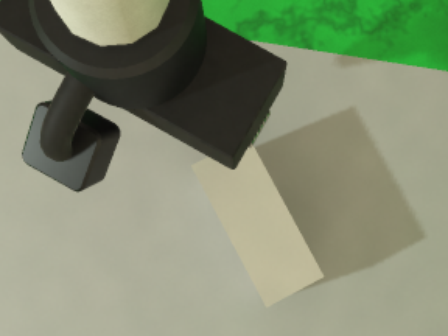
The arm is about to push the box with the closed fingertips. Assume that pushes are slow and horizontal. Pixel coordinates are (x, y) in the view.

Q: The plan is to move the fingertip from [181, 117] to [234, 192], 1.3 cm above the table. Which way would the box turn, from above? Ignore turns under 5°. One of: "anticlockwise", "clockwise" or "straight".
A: straight
